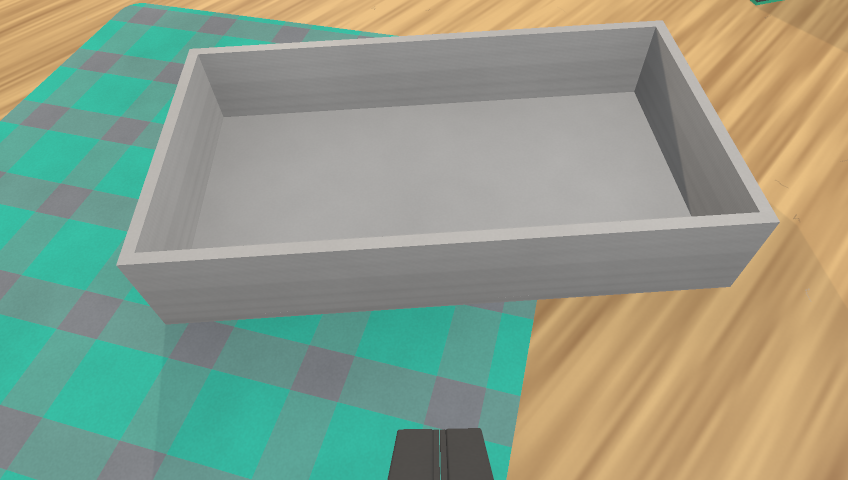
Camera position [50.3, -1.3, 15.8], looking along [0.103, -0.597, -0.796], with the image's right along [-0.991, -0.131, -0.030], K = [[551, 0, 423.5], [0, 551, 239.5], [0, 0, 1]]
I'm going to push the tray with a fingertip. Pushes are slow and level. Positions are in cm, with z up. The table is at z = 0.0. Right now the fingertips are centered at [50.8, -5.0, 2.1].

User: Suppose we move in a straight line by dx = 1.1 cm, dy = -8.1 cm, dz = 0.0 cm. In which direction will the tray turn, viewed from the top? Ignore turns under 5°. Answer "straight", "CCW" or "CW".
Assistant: straight
